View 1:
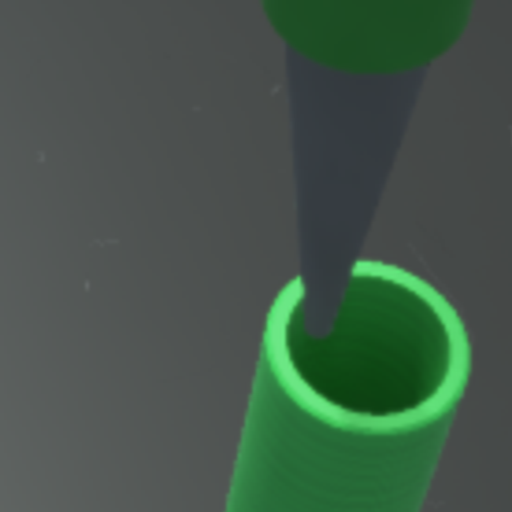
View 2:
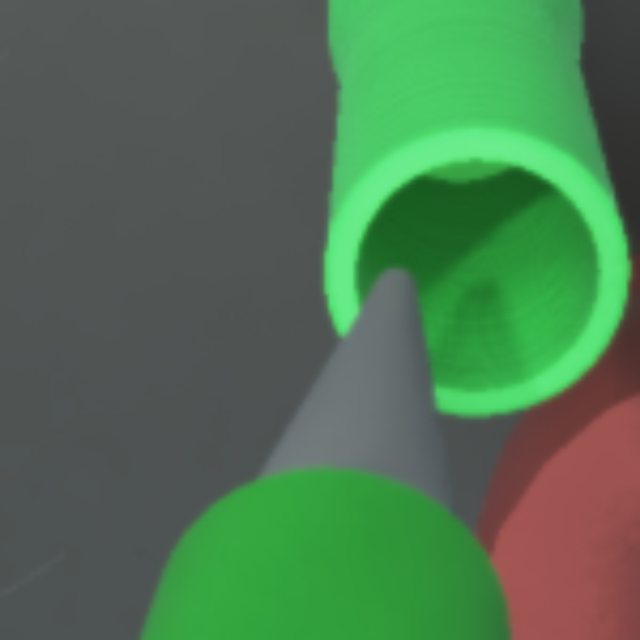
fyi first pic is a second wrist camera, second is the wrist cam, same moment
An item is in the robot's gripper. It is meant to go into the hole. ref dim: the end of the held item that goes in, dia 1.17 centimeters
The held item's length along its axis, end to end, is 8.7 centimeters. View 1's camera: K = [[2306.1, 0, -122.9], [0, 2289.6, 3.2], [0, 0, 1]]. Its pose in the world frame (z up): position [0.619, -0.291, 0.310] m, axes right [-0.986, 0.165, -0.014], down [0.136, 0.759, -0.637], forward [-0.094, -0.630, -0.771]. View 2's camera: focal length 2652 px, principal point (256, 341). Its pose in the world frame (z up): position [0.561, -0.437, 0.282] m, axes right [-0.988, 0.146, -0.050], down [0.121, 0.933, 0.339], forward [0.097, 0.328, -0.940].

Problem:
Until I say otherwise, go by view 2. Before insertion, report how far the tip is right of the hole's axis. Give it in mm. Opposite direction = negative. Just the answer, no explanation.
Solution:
-4.7
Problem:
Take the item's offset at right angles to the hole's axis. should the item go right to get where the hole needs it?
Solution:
yes
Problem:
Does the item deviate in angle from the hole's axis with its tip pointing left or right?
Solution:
Right
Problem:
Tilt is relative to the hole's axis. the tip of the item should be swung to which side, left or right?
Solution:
left
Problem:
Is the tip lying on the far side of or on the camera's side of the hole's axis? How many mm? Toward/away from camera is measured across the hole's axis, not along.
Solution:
0.5 mm to the camera's side
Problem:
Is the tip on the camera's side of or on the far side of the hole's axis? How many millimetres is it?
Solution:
0.5 mm to the camera's side
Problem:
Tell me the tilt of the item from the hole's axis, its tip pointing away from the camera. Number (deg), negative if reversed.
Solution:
0
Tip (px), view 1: (318, 326)
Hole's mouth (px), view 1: (368, 343)
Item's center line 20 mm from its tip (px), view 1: (336, 194)
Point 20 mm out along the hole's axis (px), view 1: (405, 214)
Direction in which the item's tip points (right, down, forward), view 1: [0.07, 0.64, 0.77]
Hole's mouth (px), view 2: (476, 277)
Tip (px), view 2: (396, 287)
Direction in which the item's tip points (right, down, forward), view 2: [0.11, -0.33, 0.94]
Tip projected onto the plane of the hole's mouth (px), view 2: (396, 272)
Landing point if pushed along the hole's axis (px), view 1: (313, 342)
